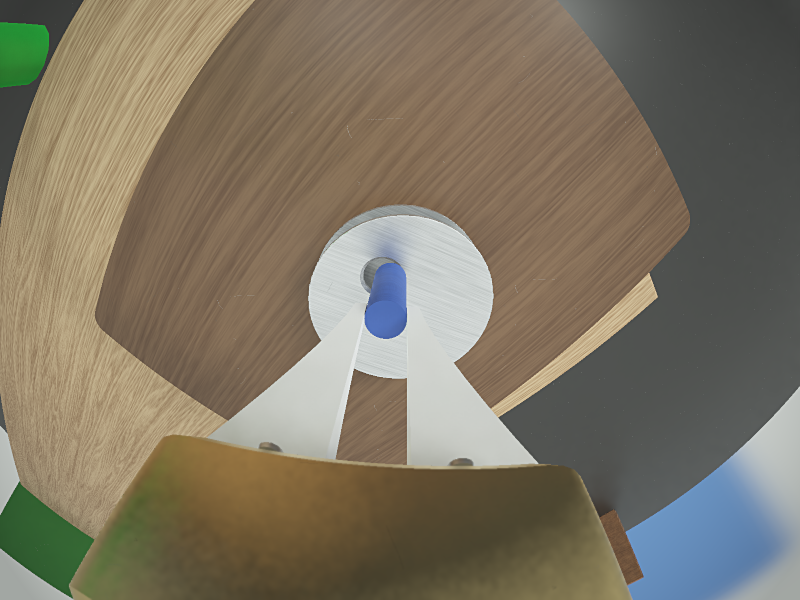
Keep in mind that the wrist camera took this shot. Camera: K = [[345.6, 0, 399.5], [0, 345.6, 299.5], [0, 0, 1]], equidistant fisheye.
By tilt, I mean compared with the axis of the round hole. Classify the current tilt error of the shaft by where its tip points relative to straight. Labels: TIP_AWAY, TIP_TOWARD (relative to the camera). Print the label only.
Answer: TIP_AWAY
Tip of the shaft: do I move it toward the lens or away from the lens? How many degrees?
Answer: Toward the lens, 6.4°
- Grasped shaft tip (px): (390, 277)
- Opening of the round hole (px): (382, 277)
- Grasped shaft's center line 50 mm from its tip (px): (386, 312)
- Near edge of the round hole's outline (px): (381, 259)
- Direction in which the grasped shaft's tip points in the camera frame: [0.01, -0.38, 0.93]
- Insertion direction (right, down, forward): [-0.04, -0.48, 0.88]
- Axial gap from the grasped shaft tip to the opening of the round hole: 3 mm
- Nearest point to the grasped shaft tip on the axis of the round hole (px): (382, 279)
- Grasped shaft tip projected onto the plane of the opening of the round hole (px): (390, 276)
